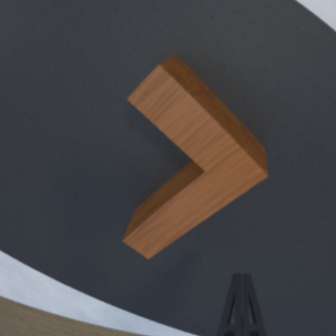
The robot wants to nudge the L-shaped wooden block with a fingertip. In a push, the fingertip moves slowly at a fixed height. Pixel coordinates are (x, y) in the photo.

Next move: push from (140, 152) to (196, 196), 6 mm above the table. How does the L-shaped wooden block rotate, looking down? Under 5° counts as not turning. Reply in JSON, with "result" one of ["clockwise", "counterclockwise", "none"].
{"result": "counterclockwise"}
